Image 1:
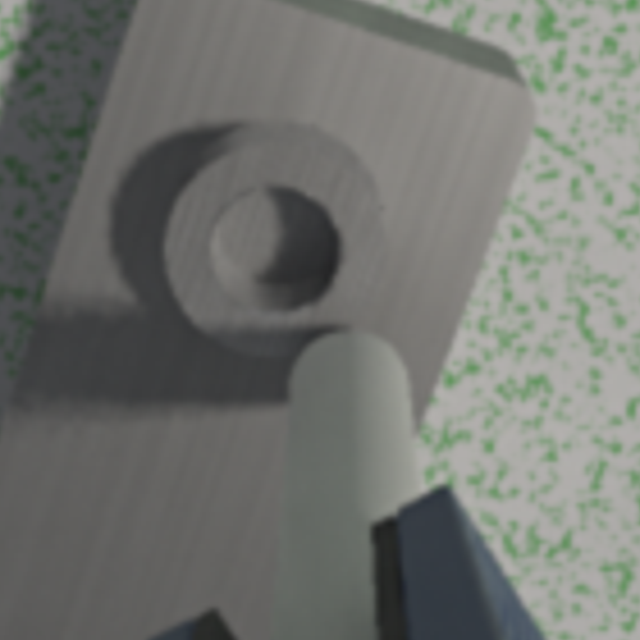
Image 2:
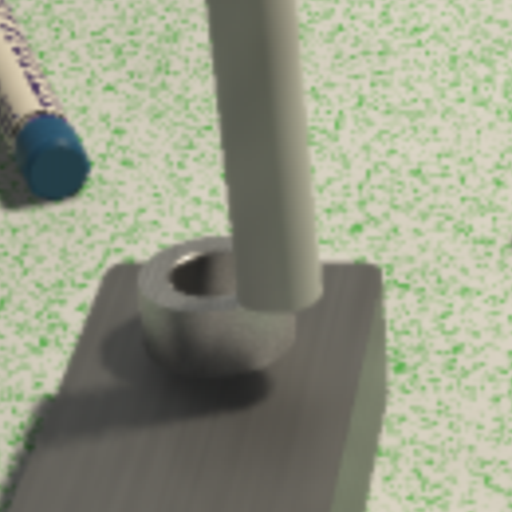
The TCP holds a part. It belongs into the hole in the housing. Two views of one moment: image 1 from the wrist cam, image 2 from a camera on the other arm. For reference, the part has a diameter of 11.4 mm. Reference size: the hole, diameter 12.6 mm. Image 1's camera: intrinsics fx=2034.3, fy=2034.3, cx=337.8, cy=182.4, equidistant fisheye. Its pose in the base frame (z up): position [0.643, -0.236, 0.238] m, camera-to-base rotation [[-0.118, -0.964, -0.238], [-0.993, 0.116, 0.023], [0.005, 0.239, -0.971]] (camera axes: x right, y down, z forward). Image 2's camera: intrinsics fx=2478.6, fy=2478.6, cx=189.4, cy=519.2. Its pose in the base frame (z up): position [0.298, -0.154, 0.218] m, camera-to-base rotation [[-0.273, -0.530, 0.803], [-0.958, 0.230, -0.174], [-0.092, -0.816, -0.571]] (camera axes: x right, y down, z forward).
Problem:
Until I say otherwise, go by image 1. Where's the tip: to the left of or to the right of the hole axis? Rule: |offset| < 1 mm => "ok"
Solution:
right

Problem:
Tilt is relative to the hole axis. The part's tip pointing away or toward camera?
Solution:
away

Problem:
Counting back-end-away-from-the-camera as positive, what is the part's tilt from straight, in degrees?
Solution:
-3 degrees

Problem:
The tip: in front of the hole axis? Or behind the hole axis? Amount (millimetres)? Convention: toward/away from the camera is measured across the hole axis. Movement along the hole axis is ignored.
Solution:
behind, 12.7 mm

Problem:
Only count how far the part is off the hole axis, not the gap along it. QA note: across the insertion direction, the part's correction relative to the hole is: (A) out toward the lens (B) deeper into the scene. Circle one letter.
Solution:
A
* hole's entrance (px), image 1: (275, 252)
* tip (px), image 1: (349, 387)
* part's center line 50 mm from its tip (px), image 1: (353, 579)
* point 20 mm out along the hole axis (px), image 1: (270, 315)
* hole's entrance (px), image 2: (213, 273)
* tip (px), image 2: (279, 294)
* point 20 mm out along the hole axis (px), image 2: (200, 142)
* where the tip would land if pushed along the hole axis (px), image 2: (281, 309)
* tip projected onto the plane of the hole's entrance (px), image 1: (349, 379)

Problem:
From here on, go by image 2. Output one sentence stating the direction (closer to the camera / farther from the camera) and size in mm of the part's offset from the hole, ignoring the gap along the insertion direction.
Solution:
The part is 11.8 mm closer to the camera.

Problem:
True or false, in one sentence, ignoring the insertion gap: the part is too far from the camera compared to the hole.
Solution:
False, it is not too far from the camera.
